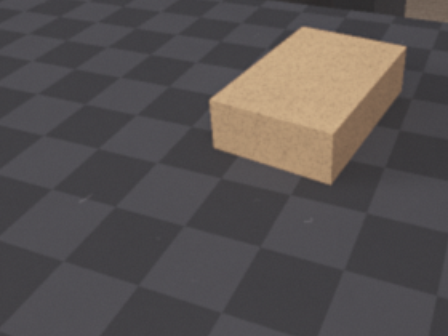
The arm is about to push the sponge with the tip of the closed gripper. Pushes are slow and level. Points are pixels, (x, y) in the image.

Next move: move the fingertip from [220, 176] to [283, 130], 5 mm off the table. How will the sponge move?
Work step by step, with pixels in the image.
In the image, it goes mostly right.
The center of mass is at [314, 94]. Projected to the push's height, it's at [314, 109].
The push's line passes through the center of mass.
Pushing right, through the center of mass, slides it with almost no turn.
Answer: It slides along with almost no turn.
